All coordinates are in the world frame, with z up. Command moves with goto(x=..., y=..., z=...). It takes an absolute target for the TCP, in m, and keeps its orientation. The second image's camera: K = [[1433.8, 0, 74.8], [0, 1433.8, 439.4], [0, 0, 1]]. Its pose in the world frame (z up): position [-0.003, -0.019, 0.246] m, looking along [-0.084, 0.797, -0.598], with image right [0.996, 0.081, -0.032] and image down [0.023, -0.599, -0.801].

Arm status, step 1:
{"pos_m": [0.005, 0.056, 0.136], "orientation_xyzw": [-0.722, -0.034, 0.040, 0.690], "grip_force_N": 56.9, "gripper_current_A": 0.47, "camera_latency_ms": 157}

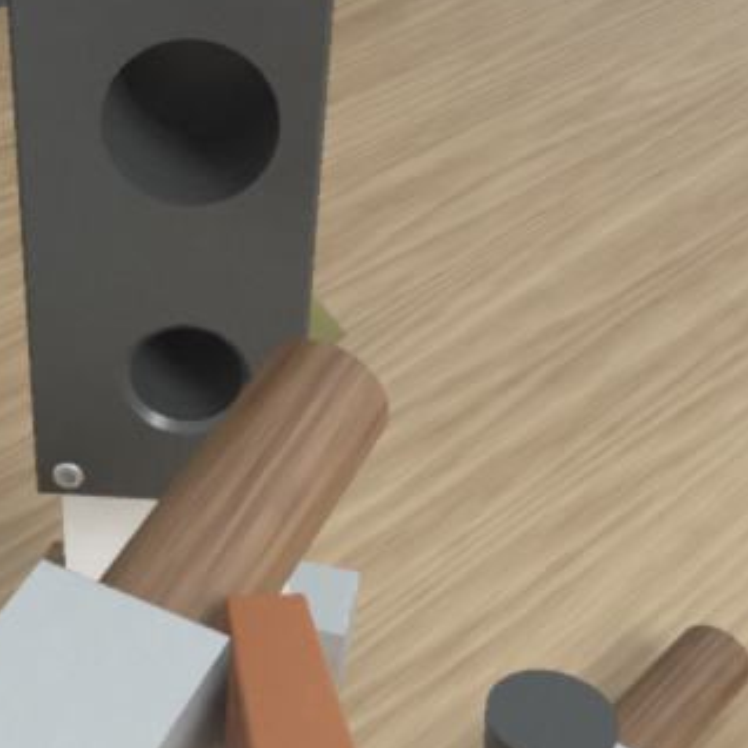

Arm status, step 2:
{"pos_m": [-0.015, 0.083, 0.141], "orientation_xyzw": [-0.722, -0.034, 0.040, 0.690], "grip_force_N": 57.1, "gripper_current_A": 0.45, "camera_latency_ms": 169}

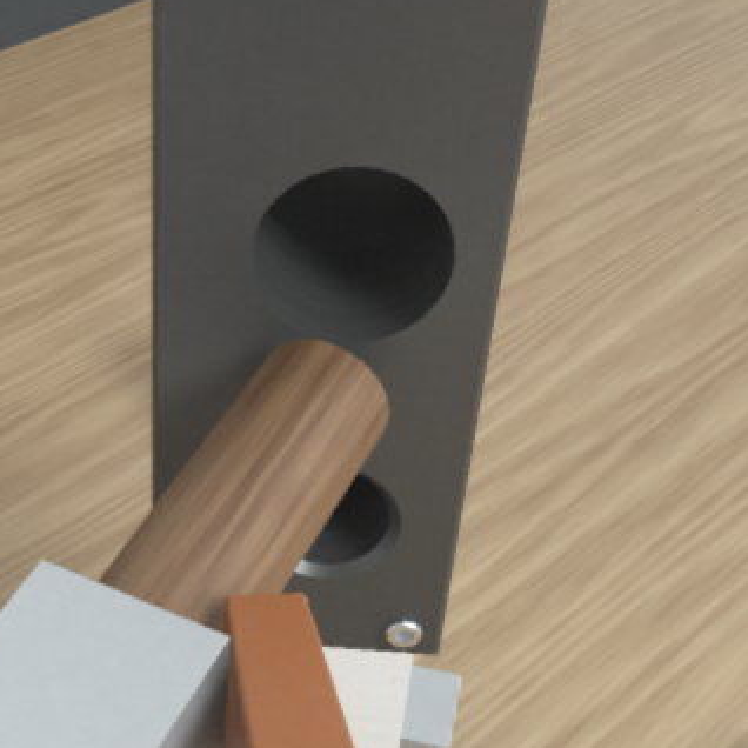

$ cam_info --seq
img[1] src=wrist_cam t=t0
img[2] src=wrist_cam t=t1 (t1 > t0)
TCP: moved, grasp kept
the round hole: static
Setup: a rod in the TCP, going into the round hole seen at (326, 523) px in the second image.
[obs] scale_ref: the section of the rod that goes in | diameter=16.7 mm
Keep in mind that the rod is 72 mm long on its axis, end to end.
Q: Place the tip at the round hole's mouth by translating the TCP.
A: goto(x=-0.013, y=0.088, z=0.116)
